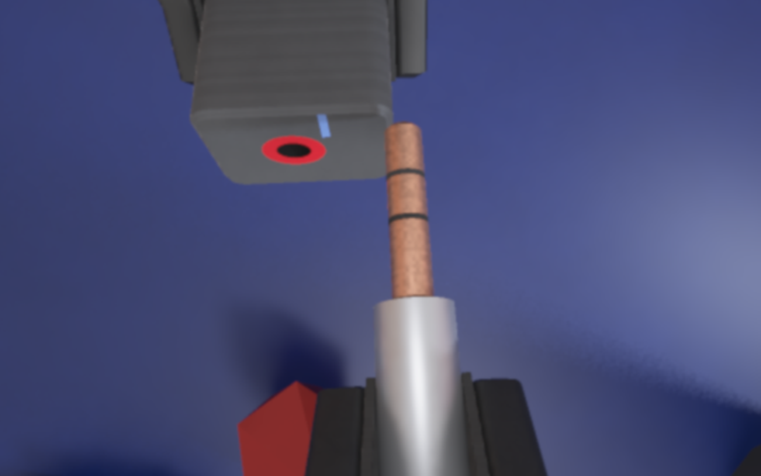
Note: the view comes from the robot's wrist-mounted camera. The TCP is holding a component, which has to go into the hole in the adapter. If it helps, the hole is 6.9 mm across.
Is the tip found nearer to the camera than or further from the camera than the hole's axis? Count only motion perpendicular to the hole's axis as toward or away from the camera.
Nearer
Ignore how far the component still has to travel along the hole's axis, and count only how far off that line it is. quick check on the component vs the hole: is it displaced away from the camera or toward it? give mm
toward the camera, 17.1 mm
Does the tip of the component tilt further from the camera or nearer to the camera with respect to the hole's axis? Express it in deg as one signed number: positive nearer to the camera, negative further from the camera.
+1
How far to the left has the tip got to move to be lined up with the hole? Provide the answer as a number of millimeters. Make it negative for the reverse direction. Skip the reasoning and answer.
+19.9
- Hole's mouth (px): (294, 150)
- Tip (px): (402, 127)
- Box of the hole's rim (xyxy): [276, 142, 311, 158]
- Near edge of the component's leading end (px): (403, 121)
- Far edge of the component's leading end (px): (401, 133)
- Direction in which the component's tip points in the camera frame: [-0.05, -0.90, 0.44]
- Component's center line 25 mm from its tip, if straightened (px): (411, 271)
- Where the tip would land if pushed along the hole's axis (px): (401, 106)
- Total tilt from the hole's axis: 1°
